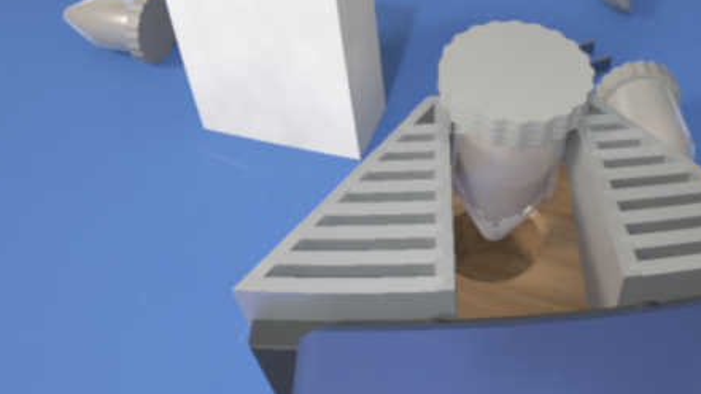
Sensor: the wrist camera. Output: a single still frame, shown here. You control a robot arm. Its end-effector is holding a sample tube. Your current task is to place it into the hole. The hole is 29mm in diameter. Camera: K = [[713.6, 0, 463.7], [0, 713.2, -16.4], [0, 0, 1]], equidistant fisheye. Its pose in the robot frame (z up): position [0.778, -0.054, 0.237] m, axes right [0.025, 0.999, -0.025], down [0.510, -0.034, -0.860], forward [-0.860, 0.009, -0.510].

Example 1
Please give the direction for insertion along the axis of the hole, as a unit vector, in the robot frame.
[0.00, 0.00, -1.00]

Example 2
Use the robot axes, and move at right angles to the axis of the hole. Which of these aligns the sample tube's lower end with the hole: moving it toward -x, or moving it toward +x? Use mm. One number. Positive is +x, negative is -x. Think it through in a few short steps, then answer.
Move to the right ≈ -0.5 mm, along [0.06, 1.00, 0.00]
Move away from the viewer ≈ 5.5 mm, along [-1.00, 0.06, 0.00]
x: -0.5 × 0.06 + 5.5 × -1.0 = -5.5 mm
Answer: -5.5

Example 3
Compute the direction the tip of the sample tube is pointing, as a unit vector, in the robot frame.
[-0.06, -0.08, -0.99]

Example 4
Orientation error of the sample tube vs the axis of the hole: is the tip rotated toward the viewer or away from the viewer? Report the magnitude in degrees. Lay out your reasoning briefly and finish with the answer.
If it were straight, the sample tube would be seen about 39° from end-on
It's seen about 37° from end-on
Its rear end leans 39 - 37 = 2° toward the viewer, so its tip points away from the viewer
Answer: 2 deg away

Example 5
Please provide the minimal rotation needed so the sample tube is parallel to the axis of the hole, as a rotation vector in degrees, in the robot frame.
[5, -3, 0]

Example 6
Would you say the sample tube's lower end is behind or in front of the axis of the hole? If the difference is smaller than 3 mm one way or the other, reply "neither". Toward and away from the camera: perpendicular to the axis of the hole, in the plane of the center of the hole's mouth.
in front

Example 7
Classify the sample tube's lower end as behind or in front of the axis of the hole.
in front

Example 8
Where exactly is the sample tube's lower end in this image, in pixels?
(493, 230)

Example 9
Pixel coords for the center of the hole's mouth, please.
(492, 236)

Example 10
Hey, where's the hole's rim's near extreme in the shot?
(491, 276)

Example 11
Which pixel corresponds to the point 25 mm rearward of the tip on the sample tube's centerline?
(502, 171)

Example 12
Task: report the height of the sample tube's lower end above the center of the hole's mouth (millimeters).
9.6

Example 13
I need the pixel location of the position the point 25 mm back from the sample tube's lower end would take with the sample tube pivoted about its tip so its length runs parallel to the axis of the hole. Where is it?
(494, 167)

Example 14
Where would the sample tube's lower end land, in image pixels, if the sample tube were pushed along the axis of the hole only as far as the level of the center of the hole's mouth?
(493, 251)
